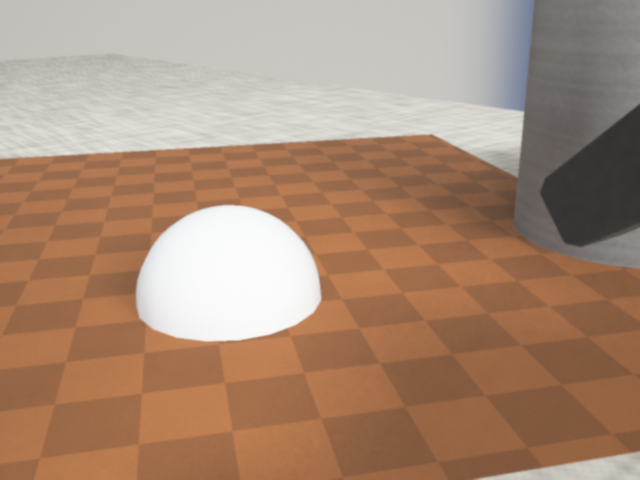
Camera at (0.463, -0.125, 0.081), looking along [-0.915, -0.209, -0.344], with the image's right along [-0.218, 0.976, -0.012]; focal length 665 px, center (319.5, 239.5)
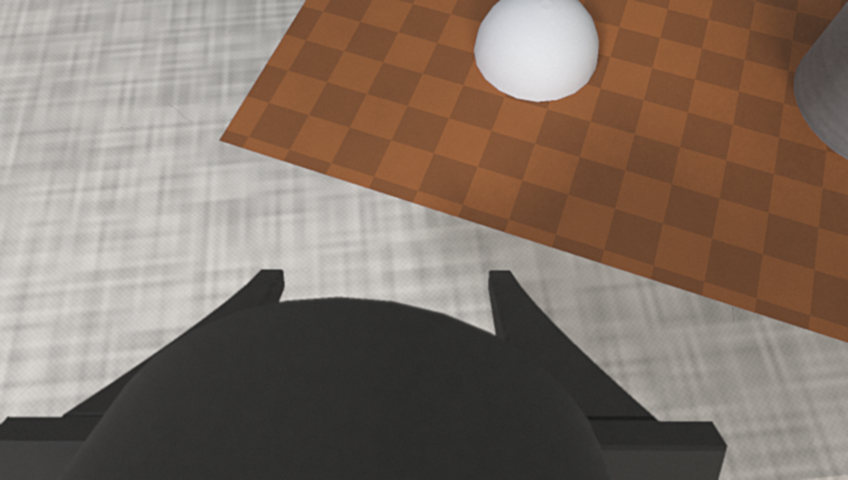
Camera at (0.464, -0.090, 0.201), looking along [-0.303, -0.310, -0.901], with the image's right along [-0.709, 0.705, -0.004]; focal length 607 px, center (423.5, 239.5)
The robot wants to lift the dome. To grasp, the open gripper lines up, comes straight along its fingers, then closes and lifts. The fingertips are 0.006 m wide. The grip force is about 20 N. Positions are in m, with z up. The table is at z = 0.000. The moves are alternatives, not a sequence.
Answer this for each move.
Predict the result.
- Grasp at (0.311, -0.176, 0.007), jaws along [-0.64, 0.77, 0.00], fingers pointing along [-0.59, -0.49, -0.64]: It slips out as the fingers close.
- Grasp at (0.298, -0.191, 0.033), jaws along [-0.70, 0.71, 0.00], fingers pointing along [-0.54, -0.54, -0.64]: The fingers miss it, and close on air.
